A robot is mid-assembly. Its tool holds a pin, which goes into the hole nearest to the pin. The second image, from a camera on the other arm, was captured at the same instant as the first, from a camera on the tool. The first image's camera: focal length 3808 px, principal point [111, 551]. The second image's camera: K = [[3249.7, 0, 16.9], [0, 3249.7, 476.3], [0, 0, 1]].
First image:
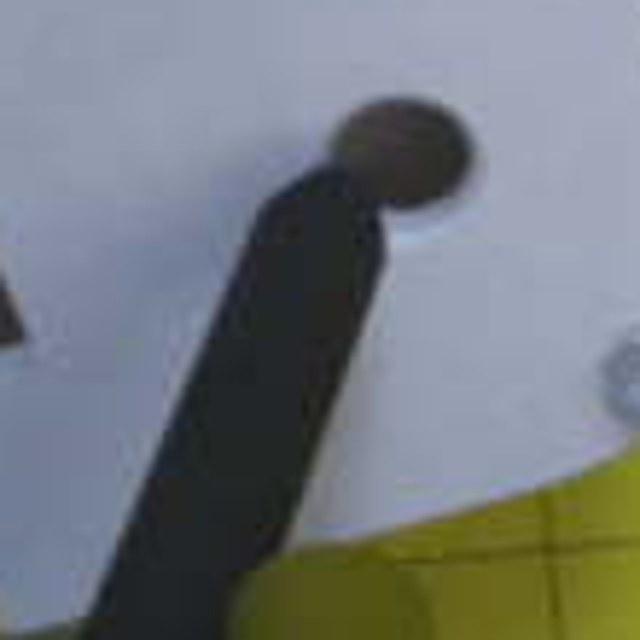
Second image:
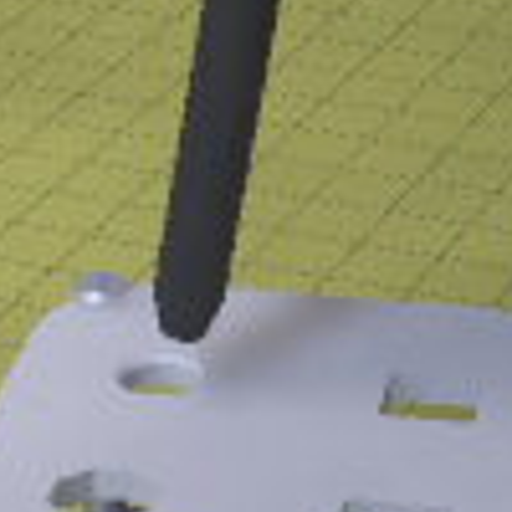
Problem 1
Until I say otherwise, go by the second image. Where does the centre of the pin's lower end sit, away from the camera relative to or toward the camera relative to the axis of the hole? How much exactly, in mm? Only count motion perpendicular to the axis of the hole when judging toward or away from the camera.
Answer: 3 mm toward

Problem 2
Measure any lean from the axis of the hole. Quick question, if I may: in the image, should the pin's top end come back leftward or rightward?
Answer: It should come back 9° leftward.

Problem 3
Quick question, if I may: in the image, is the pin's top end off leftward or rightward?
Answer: It is off 9° rightward.

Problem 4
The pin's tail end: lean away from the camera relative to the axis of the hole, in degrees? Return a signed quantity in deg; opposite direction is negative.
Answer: -4

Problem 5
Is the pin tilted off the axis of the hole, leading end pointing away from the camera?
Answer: Yes
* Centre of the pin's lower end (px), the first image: [334, 204]
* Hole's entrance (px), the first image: [400, 173]
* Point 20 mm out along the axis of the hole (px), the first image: [400, 356]
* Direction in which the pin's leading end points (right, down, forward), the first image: [0.23, -0.55, 0.81]
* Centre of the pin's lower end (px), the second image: [182, 330]
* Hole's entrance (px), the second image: [159, 374]
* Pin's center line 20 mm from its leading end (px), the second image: [215, 147]
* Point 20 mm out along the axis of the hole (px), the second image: [157, 188]
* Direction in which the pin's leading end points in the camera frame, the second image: [-0.13, 0.84, 0.53]
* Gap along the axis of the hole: 6 mm
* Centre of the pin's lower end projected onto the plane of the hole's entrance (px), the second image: [182, 387]
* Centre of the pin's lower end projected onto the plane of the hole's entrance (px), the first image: [336, 151]

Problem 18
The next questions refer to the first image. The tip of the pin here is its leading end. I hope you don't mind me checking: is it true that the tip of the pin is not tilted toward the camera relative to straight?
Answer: No

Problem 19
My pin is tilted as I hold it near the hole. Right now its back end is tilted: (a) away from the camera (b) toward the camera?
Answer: a
